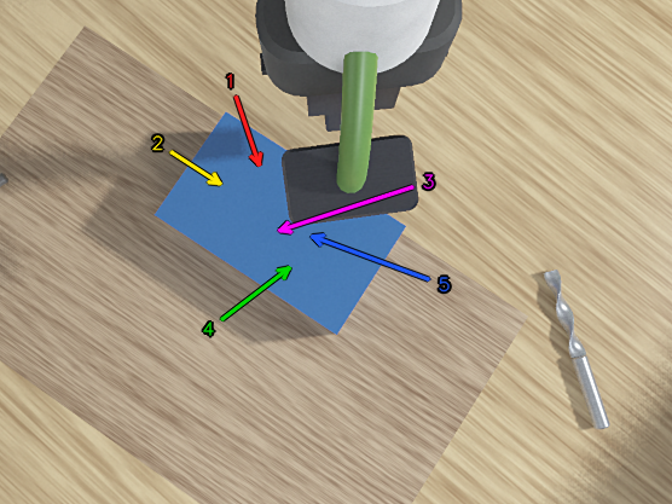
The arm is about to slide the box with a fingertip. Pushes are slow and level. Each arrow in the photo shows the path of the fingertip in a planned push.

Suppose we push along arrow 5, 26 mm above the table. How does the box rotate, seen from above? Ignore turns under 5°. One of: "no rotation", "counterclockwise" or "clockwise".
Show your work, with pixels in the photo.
The push goes from (428, 279) to (312, 236).
In the photo, it goes mostly left.
The center of mass is at (282, 225).
The push's line passes through the center of mass.
Pushing left, through the center of mass, slides it with almost no turn.
Answer: no rotation
